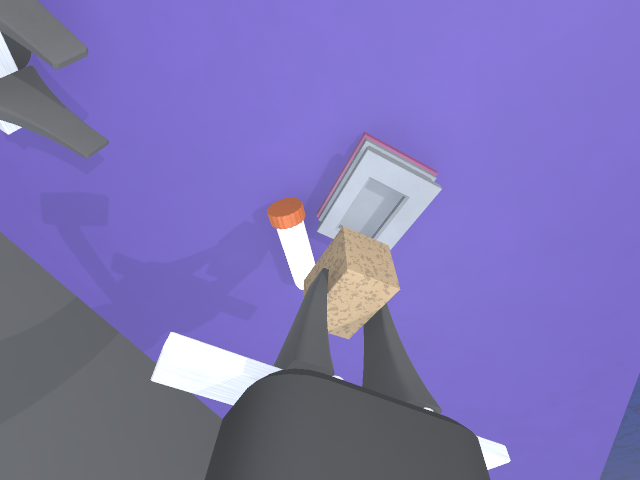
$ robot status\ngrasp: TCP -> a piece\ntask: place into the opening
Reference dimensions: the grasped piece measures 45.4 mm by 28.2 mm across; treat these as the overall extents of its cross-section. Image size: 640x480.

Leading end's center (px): (344, 263)
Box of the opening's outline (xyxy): [337, 180, 405, 243]
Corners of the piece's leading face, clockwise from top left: (343, 225), (388, 245), (344, 294), (303, 280)
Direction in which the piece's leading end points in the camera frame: [-0.01, -0.64, 0.77]
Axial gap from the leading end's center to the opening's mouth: 64.0 mm
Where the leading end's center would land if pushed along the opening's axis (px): (344, 204)
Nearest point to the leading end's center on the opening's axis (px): (377, 274)

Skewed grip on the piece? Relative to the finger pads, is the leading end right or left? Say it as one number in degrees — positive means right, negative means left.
-5

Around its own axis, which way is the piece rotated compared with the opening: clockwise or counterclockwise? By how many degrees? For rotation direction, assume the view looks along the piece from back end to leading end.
2° clockwise

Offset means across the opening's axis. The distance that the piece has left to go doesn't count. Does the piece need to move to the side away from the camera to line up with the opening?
Yes

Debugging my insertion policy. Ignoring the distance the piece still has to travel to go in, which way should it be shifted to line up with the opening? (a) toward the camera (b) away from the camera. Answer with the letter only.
b

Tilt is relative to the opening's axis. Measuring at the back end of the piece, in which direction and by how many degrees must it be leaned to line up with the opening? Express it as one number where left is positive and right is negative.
+4°

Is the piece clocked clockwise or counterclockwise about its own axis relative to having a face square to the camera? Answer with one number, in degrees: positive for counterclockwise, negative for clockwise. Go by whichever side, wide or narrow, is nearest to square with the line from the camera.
-35
